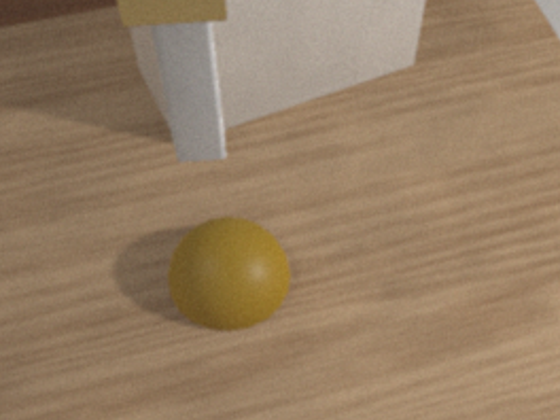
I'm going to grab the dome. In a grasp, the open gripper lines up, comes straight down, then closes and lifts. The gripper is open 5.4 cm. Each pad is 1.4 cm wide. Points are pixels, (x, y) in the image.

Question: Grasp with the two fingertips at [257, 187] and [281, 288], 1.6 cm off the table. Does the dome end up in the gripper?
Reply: No
